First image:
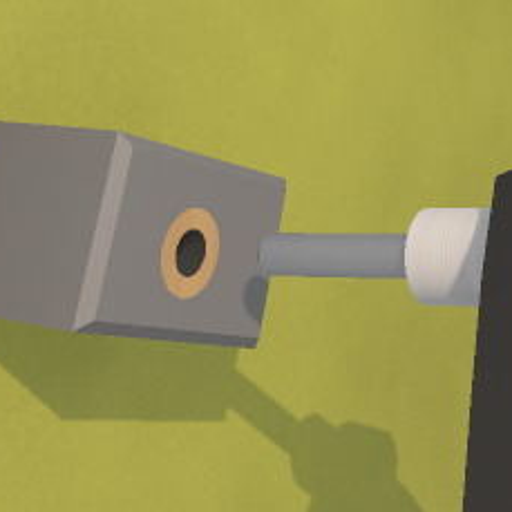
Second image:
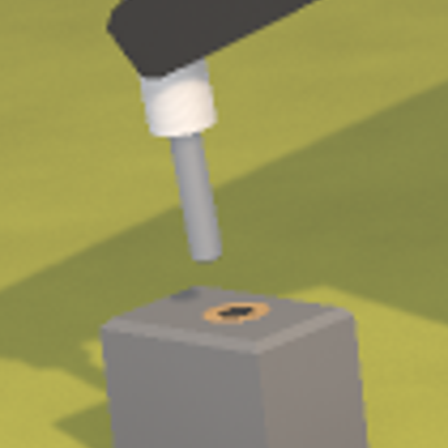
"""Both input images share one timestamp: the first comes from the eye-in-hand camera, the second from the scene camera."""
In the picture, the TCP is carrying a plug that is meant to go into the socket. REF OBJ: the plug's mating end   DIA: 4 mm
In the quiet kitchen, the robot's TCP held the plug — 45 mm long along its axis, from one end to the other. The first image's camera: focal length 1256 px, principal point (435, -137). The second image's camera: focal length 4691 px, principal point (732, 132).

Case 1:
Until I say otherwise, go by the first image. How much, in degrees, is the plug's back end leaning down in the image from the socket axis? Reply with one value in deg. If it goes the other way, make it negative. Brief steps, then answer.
Tip at (266, 254)
20 mm back along its center line: (447, 256)
If it were straight, that would be at (445, 278)
The difference has a component of 22.5 px up in the image
At about 11.64 px/mm, that's 22.5 / 11.64 = 1.9 mm
Its back end leans asin(1.9 / 20) = 5° that way, so its tip points down in the image
Answer: -5
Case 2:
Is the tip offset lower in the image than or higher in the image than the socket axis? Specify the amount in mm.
higher, 0.8 mm
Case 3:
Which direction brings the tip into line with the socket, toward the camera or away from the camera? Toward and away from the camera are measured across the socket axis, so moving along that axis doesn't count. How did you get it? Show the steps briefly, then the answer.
The first image: tip at (266, 254), socket at (190, 252)
The second image: tip at (208, 259), socket at (236, 312)
Let g be the gap along the axis, d the offset away from the first image's camera, and s the offset downward in the first image
s ≈ -0.8 mm
In the first image it looks 7.3 mm out along the axis: 0.77 g + 0.64 d = 7.3
In the second image it looks -2.8 mm across the axis (right is positive): -0.72 d + 0.69 s = -2.8
Solving: g = 6.9 mm, d = 3.1 mm
Answer: toward
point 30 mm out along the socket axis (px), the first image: (458, 290)
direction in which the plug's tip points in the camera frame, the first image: [-0.88, 0.13, 0.46]
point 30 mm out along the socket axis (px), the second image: (210, 81)
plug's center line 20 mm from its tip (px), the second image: (180, 109)
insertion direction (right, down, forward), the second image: [0.08, 0.97, 0.25]
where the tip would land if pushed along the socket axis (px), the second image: (214, 311)
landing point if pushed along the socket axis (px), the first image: (211, 246)
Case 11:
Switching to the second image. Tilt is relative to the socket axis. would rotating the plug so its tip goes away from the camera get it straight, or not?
no
